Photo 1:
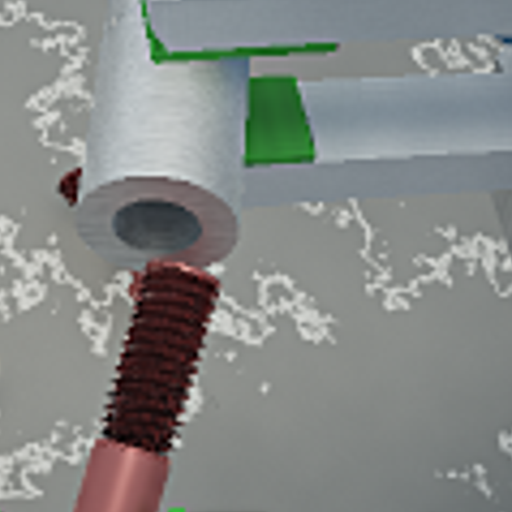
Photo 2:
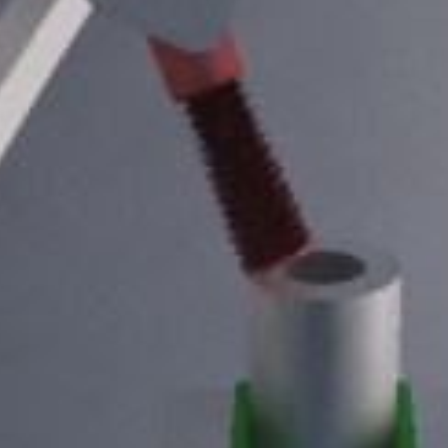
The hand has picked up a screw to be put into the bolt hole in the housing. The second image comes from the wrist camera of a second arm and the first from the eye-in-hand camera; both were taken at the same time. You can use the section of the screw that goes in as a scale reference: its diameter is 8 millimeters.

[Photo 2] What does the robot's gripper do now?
Tilt the screw's back end 21° to the right and 12° toward the viewer, pivoting on its tip. Move the screw 4.3 mm to the right and 2.9 mm away from the viewer. Then guide it straight in.
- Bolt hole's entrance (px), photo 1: [156, 227]
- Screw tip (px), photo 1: [184, 273]
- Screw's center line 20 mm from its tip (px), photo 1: [126, 472]
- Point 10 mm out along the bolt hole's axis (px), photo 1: [147, 316]
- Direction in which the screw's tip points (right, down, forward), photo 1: [0.28, -0.96, 0.08]
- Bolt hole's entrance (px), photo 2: [323, 266]
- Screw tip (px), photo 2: [279, 259]
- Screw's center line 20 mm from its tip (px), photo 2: [200, 66]
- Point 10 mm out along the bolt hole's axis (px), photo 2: [323, 171]
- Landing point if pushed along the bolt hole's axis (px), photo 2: [279, 279]
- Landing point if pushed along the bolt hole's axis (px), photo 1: [186, 256]
